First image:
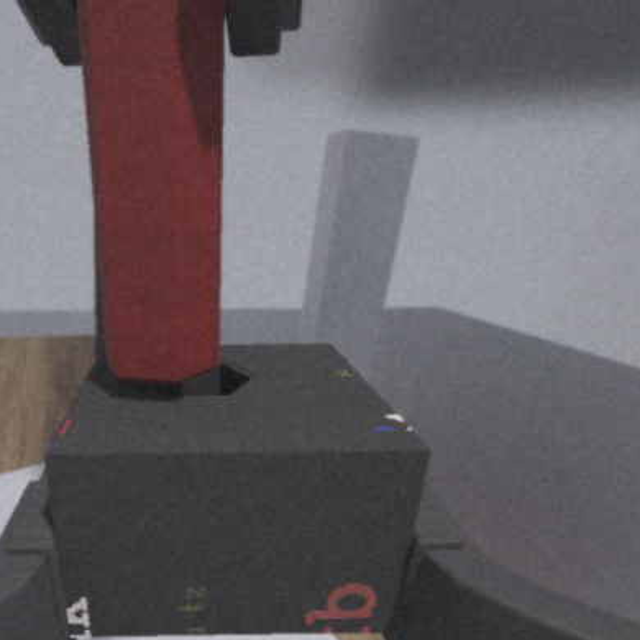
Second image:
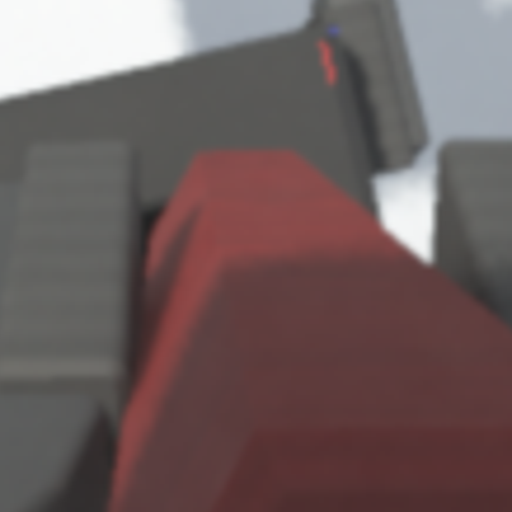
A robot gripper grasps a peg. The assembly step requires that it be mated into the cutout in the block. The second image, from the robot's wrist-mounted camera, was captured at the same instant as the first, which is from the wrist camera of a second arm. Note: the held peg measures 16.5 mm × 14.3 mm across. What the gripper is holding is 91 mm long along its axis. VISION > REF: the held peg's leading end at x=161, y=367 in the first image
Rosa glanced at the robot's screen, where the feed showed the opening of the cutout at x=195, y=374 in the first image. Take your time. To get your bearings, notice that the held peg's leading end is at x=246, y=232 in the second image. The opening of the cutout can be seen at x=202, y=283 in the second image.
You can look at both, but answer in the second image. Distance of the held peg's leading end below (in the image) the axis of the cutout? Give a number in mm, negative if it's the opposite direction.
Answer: -4.8
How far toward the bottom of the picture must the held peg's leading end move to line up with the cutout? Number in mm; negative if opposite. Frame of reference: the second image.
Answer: 4.8
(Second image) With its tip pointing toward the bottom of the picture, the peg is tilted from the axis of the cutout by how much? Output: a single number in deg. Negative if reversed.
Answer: 0
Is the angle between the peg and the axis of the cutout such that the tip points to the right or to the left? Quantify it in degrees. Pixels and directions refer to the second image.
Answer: 0°
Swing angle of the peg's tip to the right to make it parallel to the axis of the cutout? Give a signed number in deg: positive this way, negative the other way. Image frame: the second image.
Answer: 0
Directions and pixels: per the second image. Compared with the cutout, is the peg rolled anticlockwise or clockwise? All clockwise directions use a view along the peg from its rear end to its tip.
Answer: clockwise
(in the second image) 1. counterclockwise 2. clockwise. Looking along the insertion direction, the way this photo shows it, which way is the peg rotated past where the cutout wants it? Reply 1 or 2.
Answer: 2
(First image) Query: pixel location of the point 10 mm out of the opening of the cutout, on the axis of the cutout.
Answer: x=194, y=308
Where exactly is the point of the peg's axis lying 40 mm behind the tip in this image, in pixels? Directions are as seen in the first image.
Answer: x=149, y=19
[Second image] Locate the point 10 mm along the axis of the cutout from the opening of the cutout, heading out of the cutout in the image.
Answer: x=205, y=303
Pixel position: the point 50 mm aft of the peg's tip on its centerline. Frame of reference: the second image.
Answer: x=294, y=359
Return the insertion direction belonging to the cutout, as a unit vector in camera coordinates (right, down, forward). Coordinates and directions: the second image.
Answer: [0.01, 0.09, 1.00]
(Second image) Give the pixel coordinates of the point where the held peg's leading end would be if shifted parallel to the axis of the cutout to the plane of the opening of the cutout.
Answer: x=244, y=228
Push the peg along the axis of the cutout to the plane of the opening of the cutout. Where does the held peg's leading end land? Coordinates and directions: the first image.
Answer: x=162, y=384
